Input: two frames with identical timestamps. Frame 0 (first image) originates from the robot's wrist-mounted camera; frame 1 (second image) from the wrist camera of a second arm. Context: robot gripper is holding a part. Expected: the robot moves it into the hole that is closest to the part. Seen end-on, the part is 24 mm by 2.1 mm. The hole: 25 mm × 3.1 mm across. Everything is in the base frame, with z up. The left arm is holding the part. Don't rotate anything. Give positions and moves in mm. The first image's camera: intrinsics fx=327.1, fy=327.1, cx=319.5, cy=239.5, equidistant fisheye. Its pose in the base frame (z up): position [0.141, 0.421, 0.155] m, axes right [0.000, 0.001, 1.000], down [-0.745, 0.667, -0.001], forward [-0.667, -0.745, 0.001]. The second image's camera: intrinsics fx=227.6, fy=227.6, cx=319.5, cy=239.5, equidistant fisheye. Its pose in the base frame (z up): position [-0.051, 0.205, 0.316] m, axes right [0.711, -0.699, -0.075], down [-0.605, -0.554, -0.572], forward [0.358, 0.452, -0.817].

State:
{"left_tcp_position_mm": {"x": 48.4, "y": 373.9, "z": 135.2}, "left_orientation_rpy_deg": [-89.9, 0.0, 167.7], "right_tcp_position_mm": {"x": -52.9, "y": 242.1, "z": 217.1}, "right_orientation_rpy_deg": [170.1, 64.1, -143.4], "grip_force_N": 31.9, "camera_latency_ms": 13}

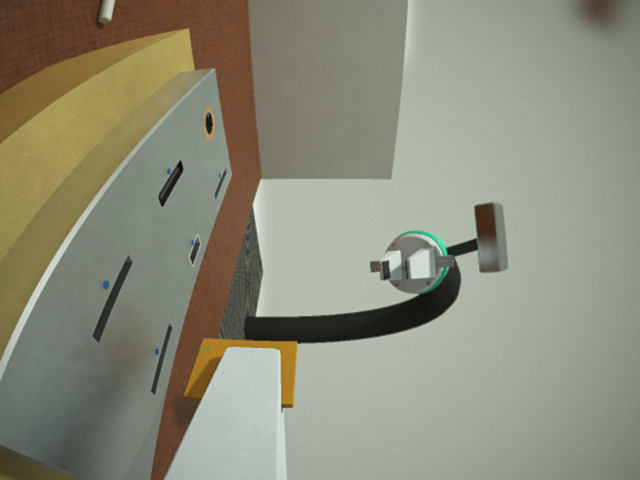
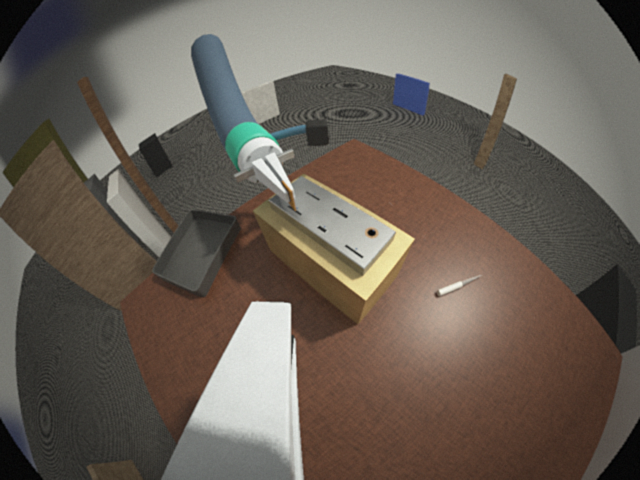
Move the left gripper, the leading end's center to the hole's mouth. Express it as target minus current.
{"x": 2.7, "y": -0.7, "z": -10.9}
